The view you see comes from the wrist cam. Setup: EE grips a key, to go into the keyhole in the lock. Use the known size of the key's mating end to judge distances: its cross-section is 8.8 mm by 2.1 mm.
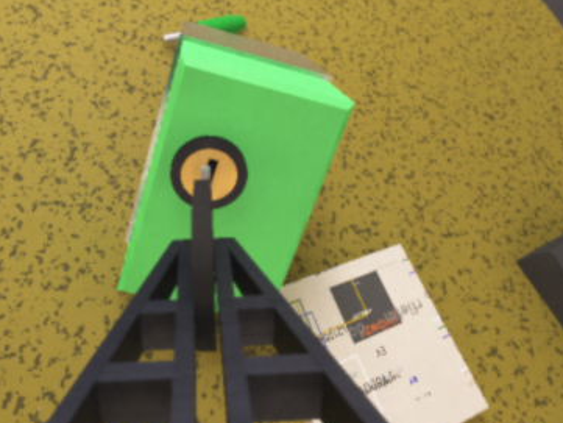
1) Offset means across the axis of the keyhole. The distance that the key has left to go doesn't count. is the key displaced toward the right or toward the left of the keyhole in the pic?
toward the left

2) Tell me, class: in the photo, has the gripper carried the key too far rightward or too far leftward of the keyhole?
It has carried it too far leftward.

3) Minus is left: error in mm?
-1 mm

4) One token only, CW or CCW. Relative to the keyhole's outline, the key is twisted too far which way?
CCW

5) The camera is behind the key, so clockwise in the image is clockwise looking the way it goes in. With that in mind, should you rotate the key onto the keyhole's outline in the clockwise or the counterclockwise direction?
Rotate it in the clockwise direction.

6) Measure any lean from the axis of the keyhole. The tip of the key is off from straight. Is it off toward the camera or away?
away

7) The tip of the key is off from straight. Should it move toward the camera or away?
toward
